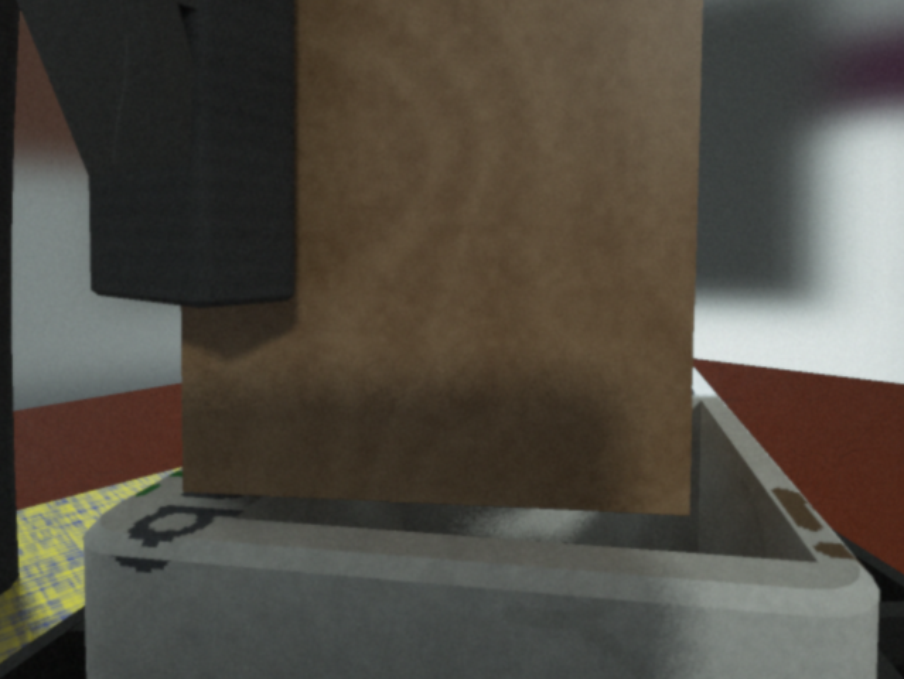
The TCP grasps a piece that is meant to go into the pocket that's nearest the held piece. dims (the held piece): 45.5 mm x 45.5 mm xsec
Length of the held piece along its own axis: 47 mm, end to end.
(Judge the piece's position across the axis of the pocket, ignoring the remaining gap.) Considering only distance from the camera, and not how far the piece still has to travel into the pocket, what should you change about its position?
Move it closer to the camera

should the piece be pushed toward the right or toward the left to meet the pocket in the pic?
toward the right

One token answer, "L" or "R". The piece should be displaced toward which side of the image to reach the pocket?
R

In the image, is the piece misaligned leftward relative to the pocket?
Yes
